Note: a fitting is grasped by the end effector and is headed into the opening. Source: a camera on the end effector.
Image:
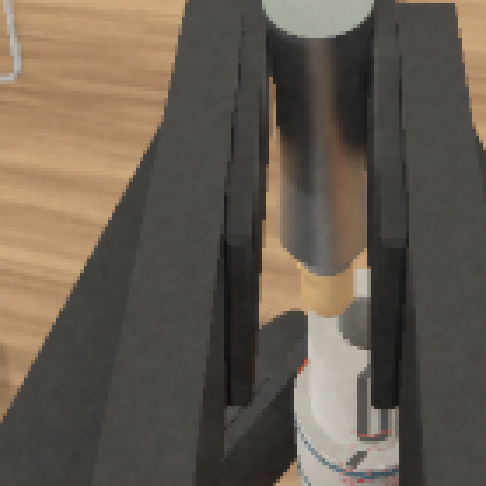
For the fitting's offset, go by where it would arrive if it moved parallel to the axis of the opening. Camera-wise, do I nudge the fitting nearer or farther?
farther
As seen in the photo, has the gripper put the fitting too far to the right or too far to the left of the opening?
It has put it too far to the left.
